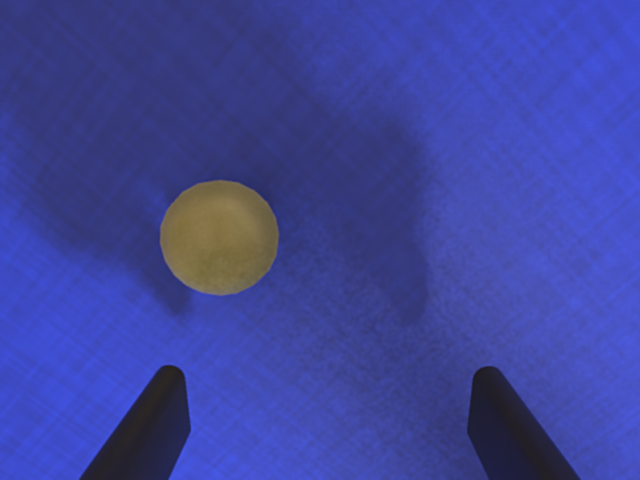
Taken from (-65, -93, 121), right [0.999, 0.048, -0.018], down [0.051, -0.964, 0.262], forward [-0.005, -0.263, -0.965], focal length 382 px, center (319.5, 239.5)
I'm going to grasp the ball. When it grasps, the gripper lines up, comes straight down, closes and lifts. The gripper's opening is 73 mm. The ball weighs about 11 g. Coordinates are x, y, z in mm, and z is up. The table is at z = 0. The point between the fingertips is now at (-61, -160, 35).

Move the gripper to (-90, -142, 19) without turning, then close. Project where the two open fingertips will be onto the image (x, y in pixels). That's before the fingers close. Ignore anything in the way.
(108, 303) and (356, 303)

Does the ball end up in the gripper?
No.
